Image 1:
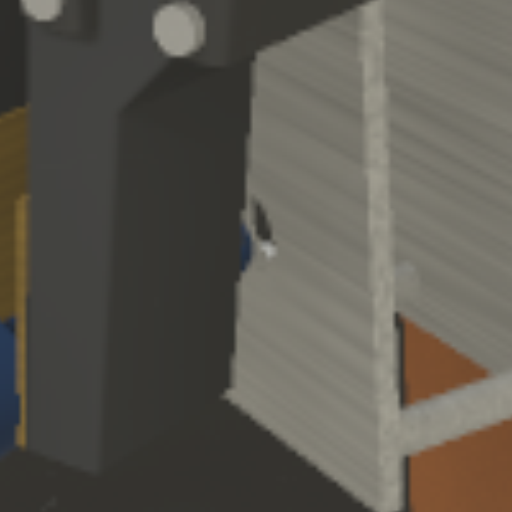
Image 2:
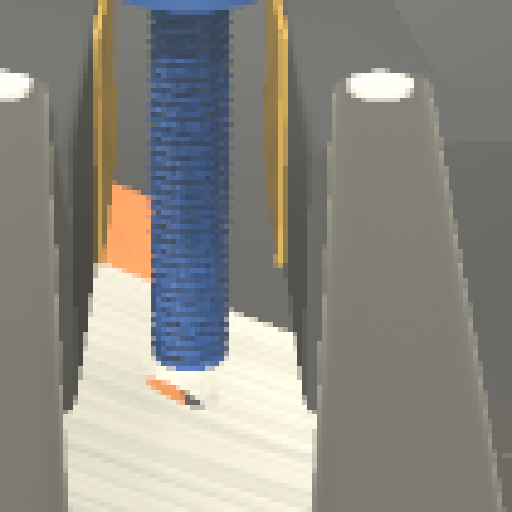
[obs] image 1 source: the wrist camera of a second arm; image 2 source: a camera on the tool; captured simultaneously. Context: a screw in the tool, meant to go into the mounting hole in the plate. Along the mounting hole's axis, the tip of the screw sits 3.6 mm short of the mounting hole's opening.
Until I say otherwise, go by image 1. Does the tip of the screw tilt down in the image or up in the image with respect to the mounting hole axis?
up

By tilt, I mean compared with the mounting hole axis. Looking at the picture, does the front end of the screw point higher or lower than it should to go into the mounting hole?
higher

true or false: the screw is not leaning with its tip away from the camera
false

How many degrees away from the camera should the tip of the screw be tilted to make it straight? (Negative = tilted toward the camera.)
-23°
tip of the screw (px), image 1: (226, 241)
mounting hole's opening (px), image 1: (252, 231)
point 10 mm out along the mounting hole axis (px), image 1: (172, 255)
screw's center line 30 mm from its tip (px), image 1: (45, 341)
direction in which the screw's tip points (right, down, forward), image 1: [0.49, -0.18, 0.85]
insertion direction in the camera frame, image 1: [0.81, -0.15, 0.57]
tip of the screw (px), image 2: (190, 353)
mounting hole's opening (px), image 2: (179, 382)
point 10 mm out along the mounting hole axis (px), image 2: (220, 304)
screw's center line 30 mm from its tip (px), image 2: (190, 85)
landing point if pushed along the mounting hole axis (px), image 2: (175, 381)
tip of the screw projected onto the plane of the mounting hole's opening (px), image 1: (254, 233)

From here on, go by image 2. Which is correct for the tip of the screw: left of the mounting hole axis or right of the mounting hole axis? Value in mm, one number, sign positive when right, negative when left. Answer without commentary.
-0.4

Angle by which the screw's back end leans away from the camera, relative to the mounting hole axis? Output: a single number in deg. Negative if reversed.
-9

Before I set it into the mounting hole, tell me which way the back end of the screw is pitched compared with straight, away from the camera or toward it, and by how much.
Toward the camera by 9°
